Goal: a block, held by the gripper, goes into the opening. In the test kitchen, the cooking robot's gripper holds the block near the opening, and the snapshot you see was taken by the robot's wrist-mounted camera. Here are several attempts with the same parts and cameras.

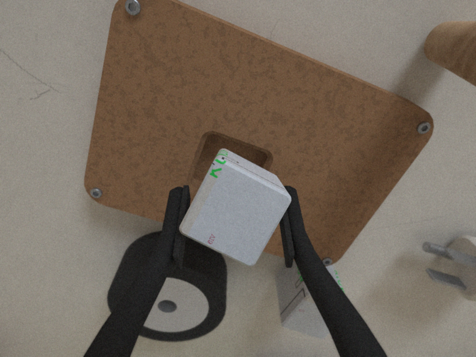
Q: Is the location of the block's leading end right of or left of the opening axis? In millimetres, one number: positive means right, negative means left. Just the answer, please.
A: 2.7

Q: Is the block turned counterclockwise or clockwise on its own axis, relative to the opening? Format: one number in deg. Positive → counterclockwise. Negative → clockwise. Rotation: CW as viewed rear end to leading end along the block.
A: -7

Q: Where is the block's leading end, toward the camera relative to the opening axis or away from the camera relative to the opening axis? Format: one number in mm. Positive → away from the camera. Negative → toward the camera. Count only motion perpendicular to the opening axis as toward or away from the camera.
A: 0.7

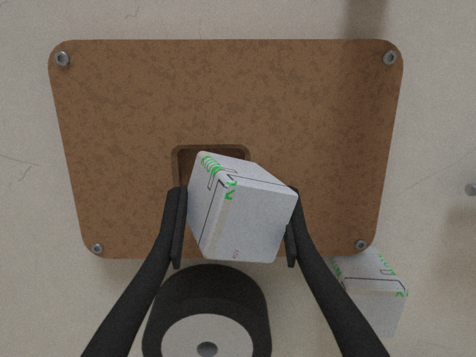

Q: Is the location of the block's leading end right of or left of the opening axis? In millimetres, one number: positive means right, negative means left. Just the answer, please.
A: 3.1

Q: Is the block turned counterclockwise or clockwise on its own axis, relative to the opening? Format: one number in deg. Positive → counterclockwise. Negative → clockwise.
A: -19

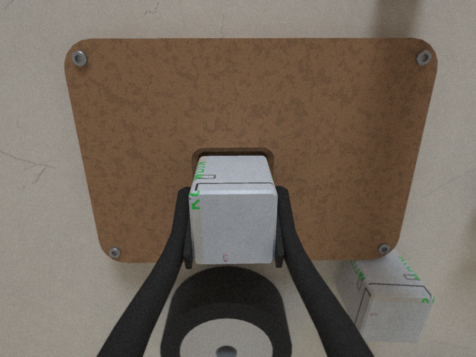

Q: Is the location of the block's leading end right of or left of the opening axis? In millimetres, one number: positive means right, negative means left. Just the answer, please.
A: 0.0

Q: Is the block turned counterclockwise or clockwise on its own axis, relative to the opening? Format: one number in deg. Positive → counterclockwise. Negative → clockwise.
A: 0

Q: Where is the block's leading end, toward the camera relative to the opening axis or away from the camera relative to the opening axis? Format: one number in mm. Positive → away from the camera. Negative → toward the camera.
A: 0.0

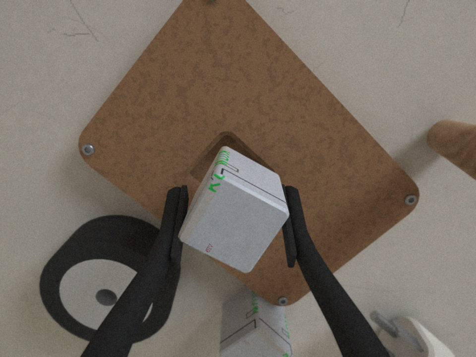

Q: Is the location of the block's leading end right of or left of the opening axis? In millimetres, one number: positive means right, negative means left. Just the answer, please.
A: 3.0

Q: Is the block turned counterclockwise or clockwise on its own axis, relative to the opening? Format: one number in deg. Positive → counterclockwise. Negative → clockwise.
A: 14

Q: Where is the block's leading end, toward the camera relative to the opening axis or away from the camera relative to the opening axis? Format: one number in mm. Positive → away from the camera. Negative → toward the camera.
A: -0.6

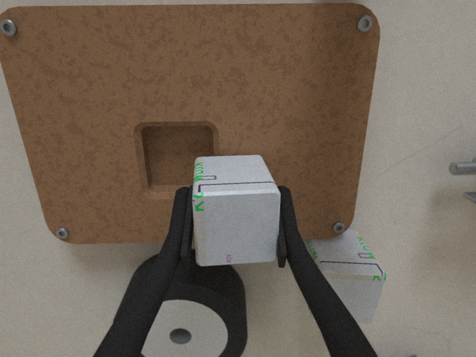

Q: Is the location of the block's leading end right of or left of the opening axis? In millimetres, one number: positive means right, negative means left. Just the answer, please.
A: 18.7

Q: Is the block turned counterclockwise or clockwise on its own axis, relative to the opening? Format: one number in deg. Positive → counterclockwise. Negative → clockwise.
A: -1

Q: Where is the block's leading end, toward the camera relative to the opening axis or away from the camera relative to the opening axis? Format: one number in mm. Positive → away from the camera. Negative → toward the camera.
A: 4.4

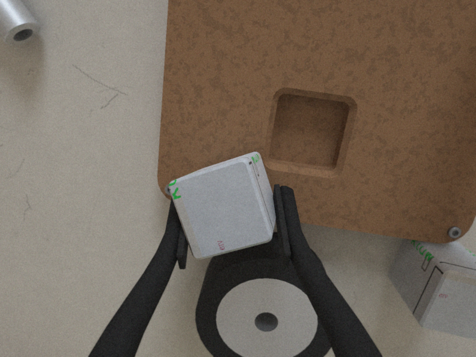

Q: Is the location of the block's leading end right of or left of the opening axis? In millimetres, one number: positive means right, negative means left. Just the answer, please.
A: -23.5

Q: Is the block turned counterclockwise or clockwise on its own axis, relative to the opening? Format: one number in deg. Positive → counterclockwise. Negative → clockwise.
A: 27

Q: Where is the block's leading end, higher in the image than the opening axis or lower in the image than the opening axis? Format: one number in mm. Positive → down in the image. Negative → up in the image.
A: 19.6

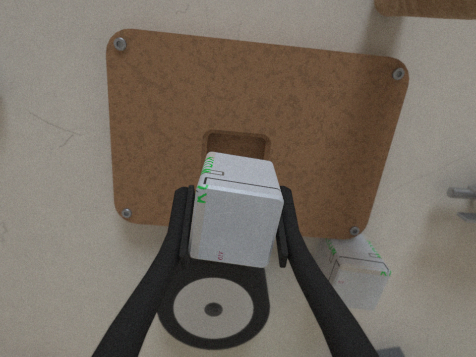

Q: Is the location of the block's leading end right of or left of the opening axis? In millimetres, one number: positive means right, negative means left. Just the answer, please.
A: 0.1

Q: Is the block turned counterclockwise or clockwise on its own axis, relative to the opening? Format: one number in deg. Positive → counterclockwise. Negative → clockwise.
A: -4

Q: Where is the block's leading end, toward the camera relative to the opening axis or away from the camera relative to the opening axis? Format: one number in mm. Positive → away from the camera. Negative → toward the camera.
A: -0.3

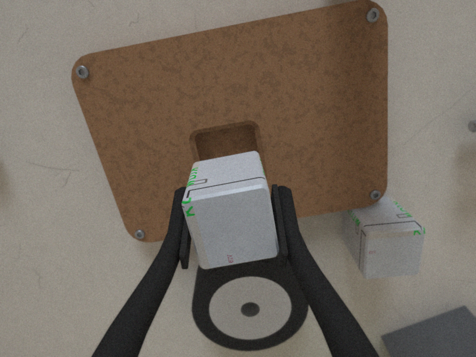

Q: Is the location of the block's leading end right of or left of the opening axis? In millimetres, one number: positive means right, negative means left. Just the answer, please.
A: 1.0

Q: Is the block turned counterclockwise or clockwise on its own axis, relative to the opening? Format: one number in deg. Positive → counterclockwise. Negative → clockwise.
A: 1

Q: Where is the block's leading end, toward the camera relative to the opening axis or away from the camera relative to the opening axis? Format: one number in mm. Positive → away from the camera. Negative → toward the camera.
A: 3.4
